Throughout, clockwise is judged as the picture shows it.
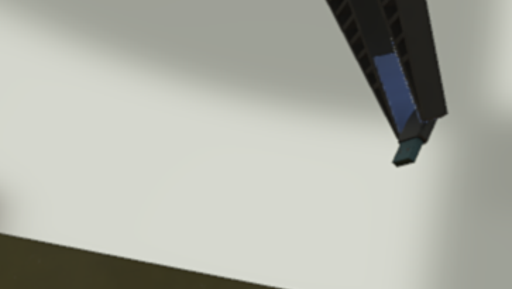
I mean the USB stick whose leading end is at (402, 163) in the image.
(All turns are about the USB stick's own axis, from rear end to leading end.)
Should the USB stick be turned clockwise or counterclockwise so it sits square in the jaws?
Counterclockwise
